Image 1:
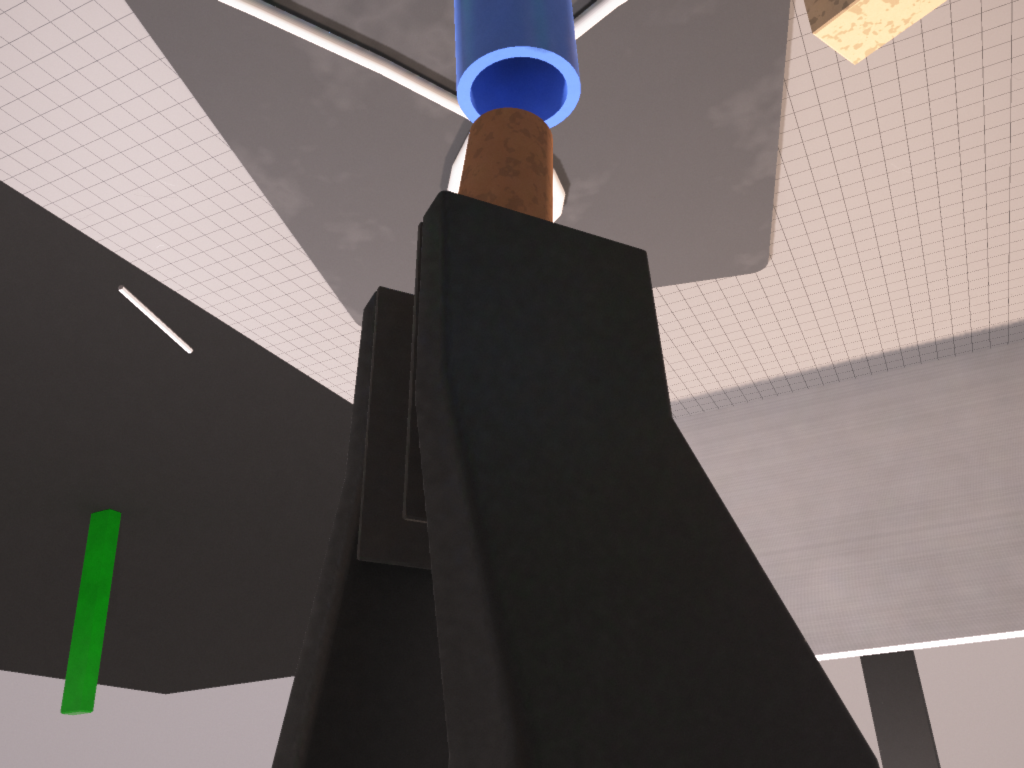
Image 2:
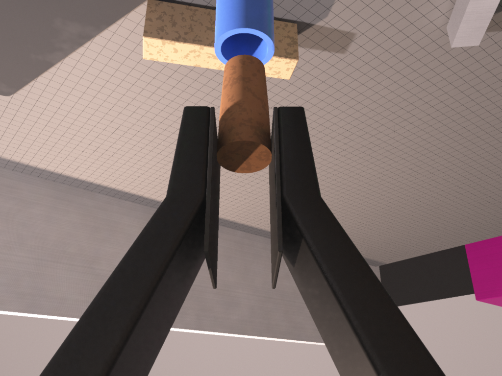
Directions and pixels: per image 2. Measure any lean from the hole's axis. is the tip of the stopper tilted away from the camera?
yes

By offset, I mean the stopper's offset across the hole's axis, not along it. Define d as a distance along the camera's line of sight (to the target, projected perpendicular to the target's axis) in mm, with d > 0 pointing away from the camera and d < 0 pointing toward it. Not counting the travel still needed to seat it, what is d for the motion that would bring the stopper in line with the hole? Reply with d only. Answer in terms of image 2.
1.6
